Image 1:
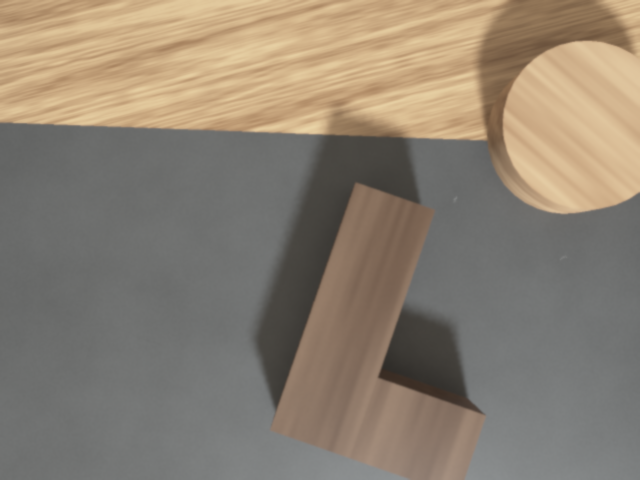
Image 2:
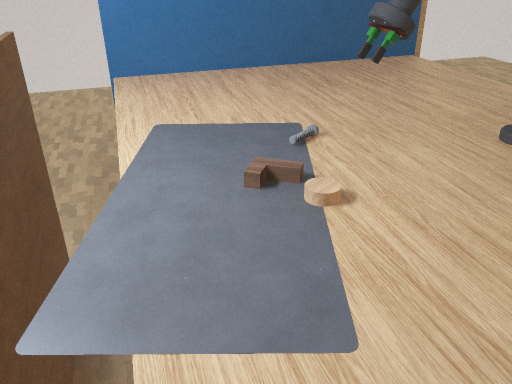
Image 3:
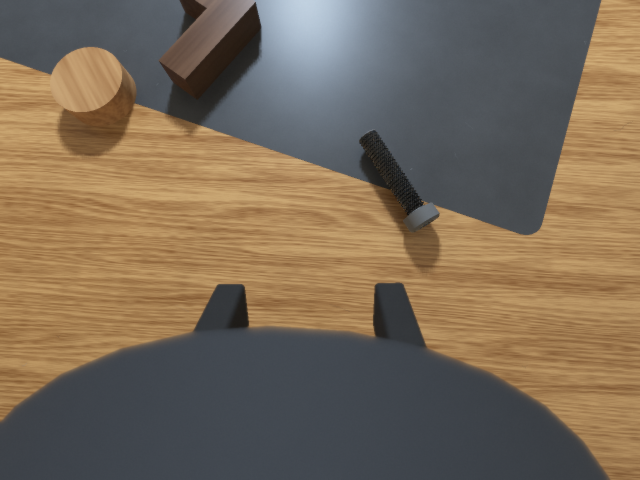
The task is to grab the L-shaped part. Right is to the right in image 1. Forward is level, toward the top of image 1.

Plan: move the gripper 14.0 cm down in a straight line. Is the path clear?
Yes.
